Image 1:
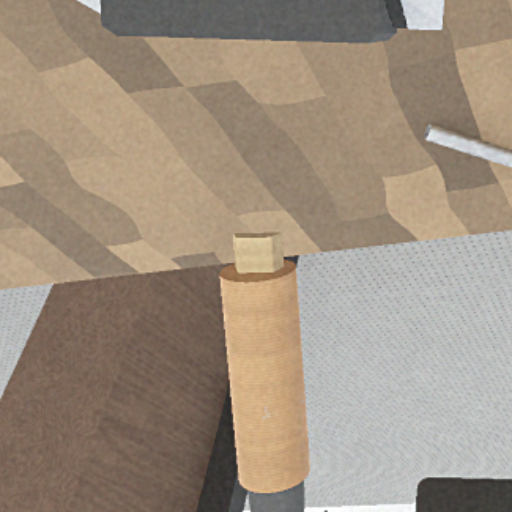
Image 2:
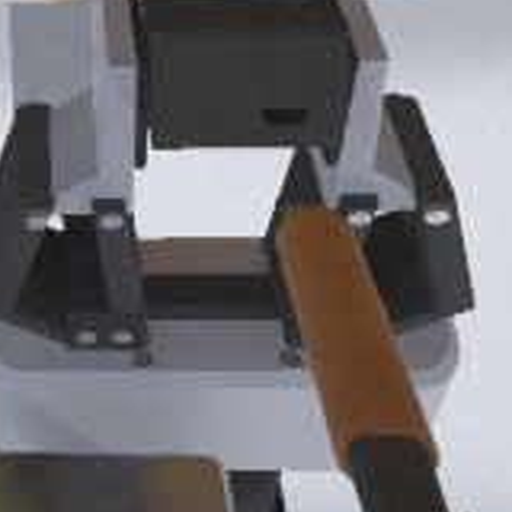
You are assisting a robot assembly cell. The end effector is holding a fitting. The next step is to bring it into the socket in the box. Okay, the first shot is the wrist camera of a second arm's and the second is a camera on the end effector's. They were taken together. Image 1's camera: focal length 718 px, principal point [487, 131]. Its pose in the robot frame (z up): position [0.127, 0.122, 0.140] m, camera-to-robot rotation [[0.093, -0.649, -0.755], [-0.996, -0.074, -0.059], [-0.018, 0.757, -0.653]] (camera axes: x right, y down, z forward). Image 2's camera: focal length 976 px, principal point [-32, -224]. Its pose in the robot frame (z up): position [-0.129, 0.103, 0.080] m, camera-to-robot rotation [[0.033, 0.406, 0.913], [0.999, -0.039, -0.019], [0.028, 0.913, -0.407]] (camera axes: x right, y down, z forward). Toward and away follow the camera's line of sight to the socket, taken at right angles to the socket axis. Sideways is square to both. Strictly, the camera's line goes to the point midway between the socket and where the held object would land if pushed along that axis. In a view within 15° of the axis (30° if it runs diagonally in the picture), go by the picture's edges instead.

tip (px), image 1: [255, 235]
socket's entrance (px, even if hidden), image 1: [209, 37]
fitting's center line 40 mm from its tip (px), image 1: [275, 473]
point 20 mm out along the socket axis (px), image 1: [212, 180]
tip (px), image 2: [306, 212]
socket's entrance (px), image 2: [286, 117]
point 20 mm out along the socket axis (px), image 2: [317, 195]
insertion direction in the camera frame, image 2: [0.06, -0.30, 0.95]
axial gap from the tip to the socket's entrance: 29.2 mm
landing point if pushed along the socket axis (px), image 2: [261, 94]
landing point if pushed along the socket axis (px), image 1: [252, 37]

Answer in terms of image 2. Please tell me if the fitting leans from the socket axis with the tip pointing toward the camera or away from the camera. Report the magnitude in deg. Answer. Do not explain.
away, 4 deg

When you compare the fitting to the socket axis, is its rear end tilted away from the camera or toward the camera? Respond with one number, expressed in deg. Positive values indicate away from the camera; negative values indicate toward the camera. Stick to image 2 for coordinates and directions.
-4

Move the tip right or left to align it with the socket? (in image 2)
right

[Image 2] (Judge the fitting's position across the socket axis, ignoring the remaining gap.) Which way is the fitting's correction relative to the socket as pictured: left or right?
Right

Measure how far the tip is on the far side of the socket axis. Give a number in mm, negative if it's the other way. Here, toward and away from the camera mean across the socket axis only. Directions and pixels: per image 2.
-6.0

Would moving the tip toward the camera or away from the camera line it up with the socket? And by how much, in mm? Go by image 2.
away, 6.0 mm
